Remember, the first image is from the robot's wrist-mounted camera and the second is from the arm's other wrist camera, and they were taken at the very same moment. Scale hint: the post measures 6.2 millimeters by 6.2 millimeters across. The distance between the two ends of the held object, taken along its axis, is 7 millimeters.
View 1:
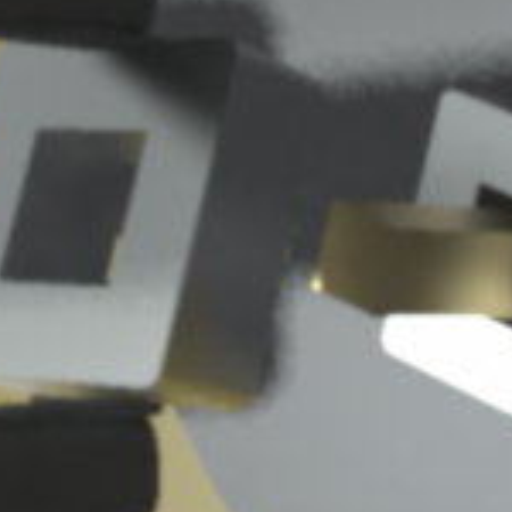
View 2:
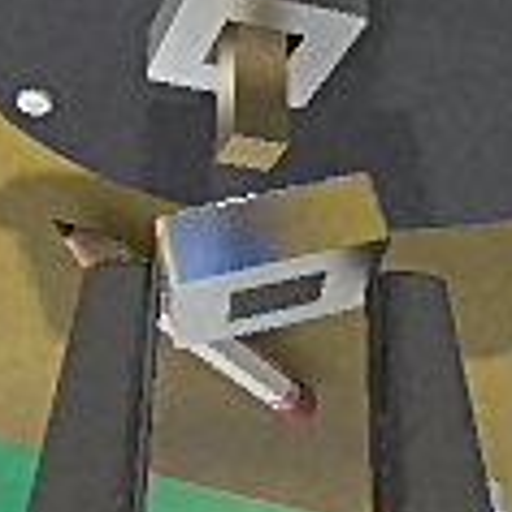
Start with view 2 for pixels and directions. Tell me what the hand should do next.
Tilt the held object's tail end 15 degrees to the left and 4 degrees toward the viewer, pivoting on its leading end. Turn it 17 degrees clockwise, as seen from its tail end. Shift the held object 3.1 mm away from the viewer. Then slide it straight on.
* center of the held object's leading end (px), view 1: (171, 239)
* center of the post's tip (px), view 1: (354, 258)
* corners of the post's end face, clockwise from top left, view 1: (332, 198), (397, 228), (375, 318), (312, 287)
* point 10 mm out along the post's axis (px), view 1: (218, 254)
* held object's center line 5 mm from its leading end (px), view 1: (99, 215)
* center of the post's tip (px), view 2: (251, 153)
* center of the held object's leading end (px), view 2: (259, 233)
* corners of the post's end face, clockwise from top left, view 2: (233, 134), (288, 145), (268, 170), (215, 161)
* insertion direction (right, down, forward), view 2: [0.01, -0.83, 0.56]
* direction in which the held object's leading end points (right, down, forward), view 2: [-0.25, -0.84, 0.49]
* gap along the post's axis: 10.8 mm
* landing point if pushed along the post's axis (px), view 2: (259, 139)
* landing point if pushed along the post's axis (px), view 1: (320, 245)
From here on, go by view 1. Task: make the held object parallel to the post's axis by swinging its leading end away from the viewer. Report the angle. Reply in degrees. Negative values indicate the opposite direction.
-3
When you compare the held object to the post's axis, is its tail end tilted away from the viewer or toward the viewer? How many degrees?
toward, 3 degrees
